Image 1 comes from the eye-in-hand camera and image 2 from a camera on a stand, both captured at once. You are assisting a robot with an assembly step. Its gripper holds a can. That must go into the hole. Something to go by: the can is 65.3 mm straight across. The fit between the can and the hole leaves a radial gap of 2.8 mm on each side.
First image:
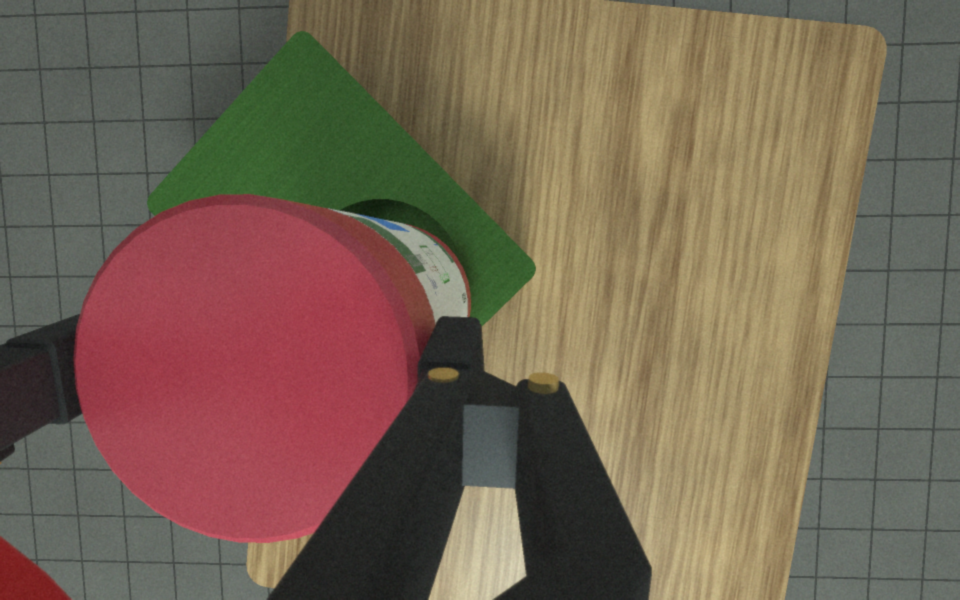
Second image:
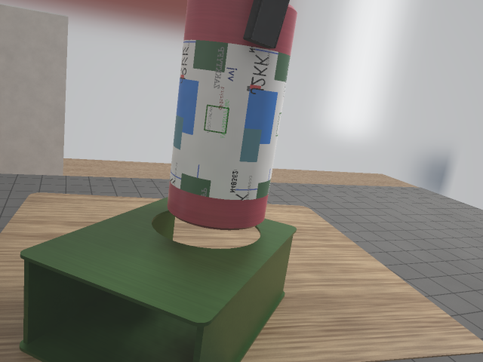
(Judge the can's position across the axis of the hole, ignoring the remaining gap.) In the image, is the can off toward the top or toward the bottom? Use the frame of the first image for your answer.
Bottom
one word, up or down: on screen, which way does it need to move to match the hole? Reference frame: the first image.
up
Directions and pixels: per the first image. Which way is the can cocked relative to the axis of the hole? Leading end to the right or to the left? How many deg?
0.0 deg
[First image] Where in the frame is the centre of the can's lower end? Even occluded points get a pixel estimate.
[393, 301]
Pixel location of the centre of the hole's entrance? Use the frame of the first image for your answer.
[381, 282]
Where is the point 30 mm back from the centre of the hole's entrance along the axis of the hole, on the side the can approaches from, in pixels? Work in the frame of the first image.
[363, 287]
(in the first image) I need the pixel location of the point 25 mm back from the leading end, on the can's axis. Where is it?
[379, 308]
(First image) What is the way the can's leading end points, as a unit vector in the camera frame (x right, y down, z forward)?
[0.05, -0.10, 0.99]
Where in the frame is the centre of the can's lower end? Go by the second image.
[216, 213]
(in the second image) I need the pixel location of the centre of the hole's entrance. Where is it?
[207, 225]
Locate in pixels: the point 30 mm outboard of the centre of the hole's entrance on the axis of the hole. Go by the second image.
[212, 181]
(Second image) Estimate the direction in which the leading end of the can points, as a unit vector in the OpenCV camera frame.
[-0.14, 0.96, 0.23]
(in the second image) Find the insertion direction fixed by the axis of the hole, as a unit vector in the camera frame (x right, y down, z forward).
[-0.14, 0.96, 0.23]
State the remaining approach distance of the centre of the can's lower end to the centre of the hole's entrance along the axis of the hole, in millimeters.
6.6 mm
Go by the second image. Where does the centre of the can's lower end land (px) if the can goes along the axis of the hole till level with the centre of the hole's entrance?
[214, 222]
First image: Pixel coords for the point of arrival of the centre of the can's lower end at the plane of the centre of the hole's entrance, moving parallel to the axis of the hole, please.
[396, 300]
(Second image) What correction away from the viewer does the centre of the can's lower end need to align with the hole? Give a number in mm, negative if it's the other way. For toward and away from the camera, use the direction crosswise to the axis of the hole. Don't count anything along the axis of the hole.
-8.7
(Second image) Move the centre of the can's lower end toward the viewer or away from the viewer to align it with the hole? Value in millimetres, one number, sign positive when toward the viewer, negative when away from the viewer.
8.7
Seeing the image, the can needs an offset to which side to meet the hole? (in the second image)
The left
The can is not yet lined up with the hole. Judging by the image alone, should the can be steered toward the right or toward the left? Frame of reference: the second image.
Toward the left
